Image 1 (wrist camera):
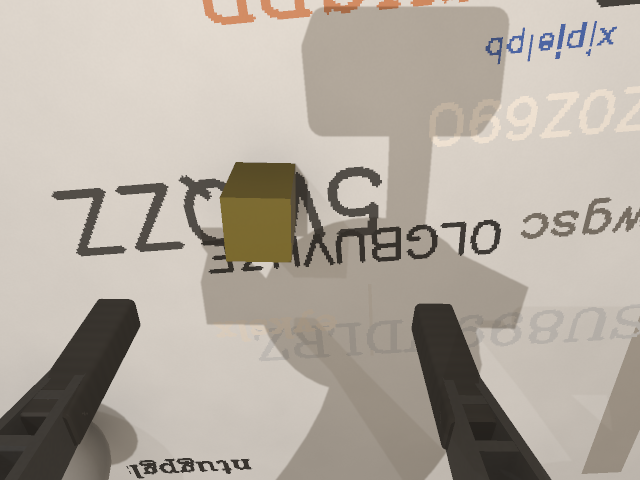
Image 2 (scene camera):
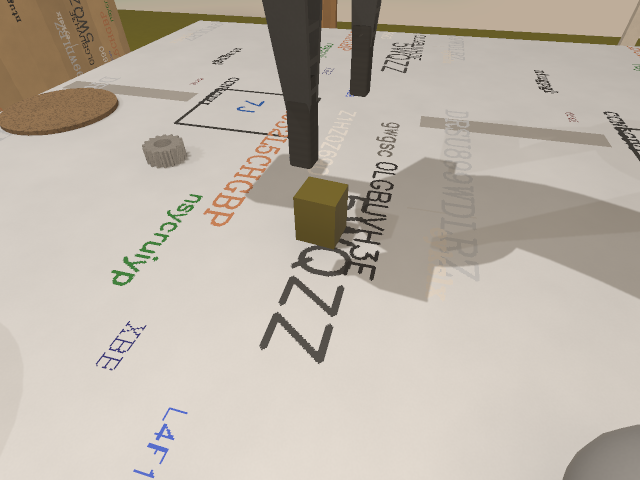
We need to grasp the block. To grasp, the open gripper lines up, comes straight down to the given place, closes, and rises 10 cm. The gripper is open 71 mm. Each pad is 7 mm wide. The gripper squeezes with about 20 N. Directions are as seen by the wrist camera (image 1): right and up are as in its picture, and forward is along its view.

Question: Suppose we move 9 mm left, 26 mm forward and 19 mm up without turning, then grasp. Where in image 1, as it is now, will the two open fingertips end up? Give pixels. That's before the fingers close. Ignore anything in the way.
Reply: (142, 240) and (366, 244)

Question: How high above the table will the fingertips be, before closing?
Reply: 34 mm

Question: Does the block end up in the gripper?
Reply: No.
